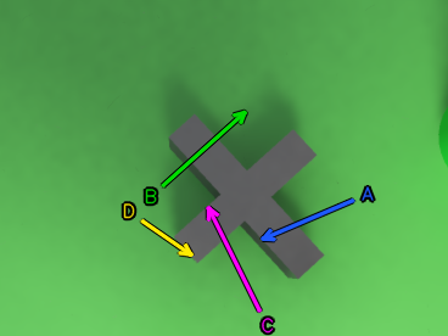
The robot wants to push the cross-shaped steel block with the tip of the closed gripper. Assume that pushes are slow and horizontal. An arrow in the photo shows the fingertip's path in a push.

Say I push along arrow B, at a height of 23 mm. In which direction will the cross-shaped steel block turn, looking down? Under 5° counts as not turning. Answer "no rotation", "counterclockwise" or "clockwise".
clockwise
